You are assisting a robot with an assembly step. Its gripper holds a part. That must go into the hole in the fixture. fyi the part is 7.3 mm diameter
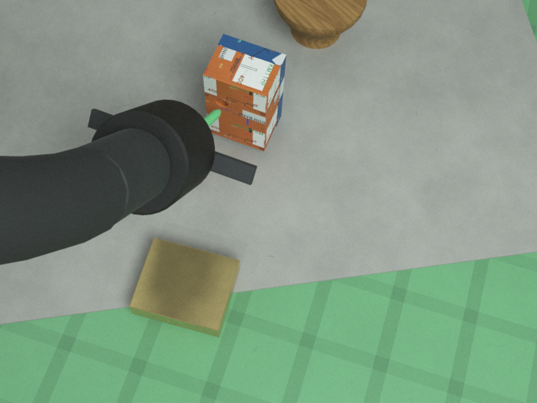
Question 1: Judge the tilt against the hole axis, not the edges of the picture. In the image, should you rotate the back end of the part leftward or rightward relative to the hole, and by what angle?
Rightward, 17°
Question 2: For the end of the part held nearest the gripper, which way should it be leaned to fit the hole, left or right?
right
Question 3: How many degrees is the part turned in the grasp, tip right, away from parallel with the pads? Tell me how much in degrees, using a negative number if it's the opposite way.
12
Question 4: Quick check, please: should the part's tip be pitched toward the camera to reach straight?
Yes
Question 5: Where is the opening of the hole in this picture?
(221, 103)
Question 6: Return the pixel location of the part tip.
(219, 111)
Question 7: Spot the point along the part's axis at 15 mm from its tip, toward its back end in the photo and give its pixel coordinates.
(208, 120)
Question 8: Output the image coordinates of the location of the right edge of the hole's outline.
(227, 105)
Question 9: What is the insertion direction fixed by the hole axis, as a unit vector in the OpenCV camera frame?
[0.36, -0.85, 0.39]
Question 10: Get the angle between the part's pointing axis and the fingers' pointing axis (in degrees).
30°
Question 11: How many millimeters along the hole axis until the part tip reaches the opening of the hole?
7.6 mm
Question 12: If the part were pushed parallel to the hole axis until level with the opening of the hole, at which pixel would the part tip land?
(222, 103)
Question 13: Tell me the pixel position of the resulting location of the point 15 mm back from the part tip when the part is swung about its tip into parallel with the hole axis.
(211, 126)
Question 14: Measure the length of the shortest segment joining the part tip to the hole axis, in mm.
1.1 mm
